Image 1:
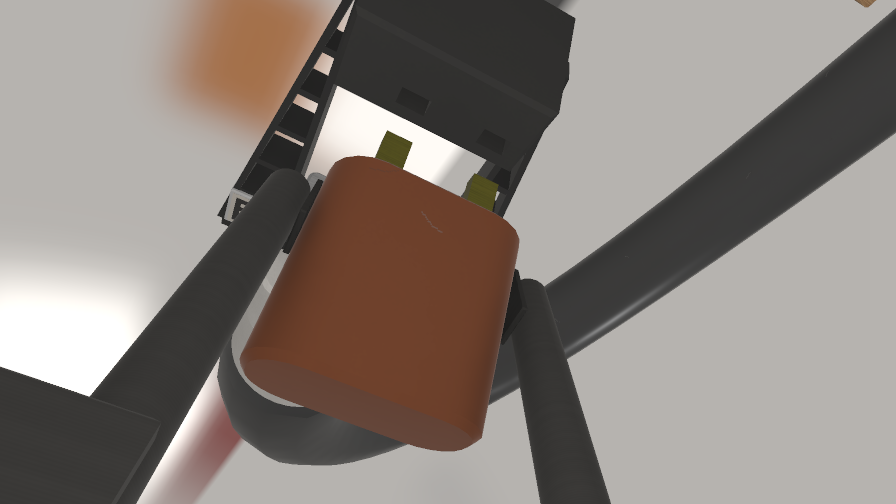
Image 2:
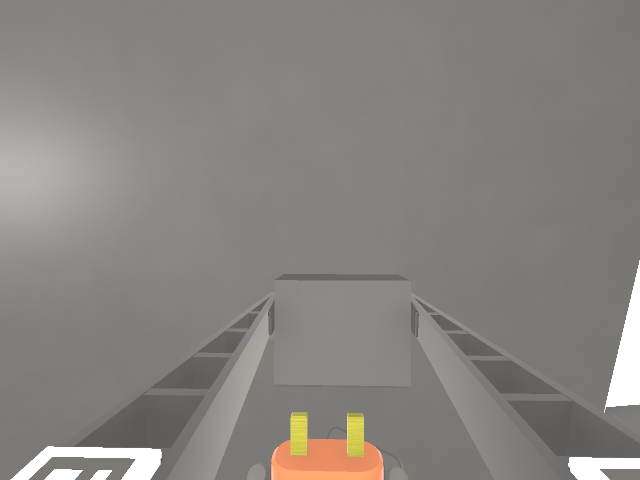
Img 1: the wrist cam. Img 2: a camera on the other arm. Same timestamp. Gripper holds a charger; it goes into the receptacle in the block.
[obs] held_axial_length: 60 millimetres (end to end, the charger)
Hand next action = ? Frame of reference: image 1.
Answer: It's lined up and straight, so push it straight in.

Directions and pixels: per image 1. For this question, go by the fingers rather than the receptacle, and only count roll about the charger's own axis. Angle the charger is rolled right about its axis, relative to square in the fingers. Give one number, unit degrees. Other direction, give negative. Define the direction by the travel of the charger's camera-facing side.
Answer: 0.0

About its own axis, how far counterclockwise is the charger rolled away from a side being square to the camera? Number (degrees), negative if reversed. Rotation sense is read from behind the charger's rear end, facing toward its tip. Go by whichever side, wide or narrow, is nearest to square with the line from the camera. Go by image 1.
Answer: -10.6
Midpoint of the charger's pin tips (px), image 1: (441, 161)
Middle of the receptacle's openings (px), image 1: (454, 122)
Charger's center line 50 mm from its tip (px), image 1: (376, 357)
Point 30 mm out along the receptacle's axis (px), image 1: (423, 216)
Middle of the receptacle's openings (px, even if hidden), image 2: (327, 379)
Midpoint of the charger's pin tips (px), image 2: (327, 414)
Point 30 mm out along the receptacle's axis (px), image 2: (327, 456)
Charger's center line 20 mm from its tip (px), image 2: (327, 465)
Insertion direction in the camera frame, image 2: [0.00, -1.00, 0.01]
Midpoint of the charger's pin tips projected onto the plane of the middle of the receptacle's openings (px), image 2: (327, 379)
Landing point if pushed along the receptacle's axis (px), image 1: (454, 122)

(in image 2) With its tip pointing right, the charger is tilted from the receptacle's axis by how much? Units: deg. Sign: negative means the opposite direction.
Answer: 0.0

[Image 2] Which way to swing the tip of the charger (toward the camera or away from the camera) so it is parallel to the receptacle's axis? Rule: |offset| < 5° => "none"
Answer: none
